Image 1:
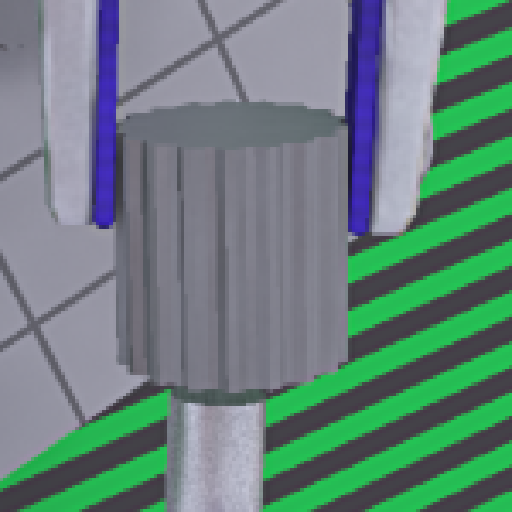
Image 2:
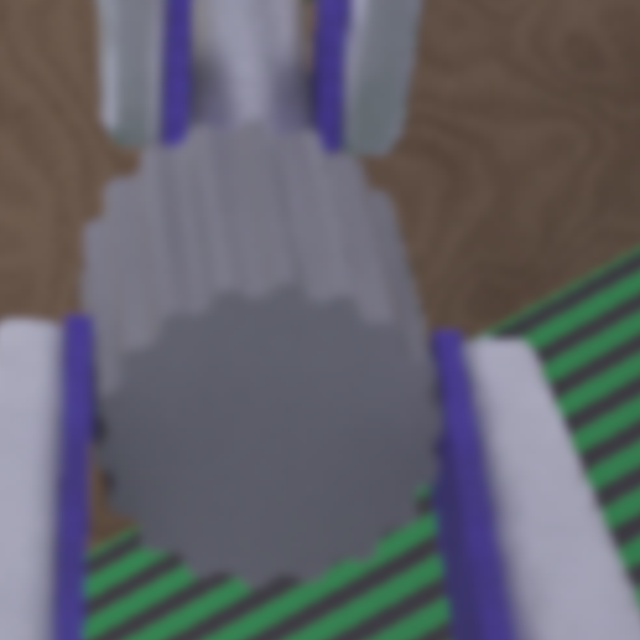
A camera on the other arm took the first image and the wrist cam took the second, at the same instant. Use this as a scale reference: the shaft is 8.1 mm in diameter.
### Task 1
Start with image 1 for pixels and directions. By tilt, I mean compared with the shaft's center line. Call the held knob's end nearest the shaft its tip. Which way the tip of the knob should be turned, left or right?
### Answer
It should be turned to the left.

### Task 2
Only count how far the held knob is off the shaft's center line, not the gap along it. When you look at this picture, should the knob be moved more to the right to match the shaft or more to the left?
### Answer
left

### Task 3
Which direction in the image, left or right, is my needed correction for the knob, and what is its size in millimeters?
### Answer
Left, 1.1 mm

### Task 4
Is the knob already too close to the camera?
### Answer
Yes

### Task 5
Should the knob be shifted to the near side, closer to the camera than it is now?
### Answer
No

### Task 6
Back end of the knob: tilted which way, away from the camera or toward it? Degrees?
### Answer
Toward the camera, 5°
